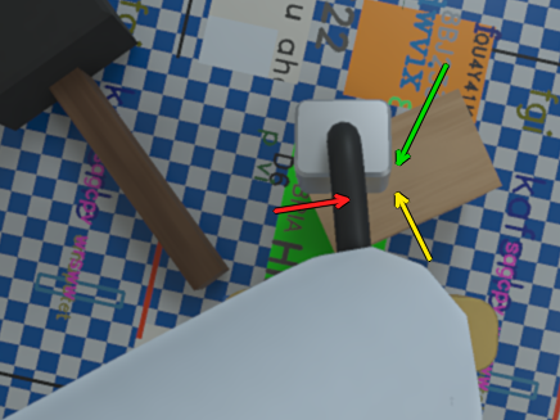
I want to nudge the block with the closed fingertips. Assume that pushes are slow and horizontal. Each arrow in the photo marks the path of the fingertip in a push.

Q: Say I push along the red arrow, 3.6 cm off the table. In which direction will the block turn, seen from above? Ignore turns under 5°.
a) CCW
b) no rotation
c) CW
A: b
